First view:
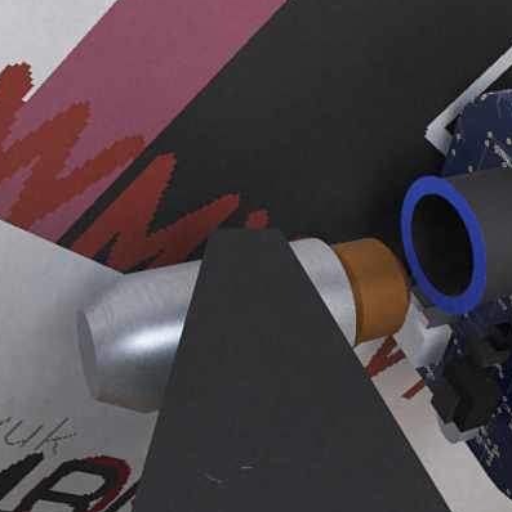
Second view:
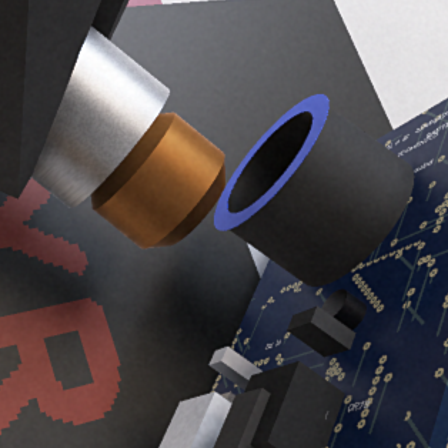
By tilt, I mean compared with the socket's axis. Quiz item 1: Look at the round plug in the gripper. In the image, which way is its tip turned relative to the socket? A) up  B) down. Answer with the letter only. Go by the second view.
B
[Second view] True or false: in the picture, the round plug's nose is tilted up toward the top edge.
False
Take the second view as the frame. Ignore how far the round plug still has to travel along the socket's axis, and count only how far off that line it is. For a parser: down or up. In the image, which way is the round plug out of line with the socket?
down
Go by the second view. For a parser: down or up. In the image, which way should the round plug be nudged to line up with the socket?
up
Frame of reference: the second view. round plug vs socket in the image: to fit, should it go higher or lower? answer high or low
high
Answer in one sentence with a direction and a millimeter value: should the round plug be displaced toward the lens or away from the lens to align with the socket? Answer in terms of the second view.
It should be displaced 4.2 mm away from the lens.
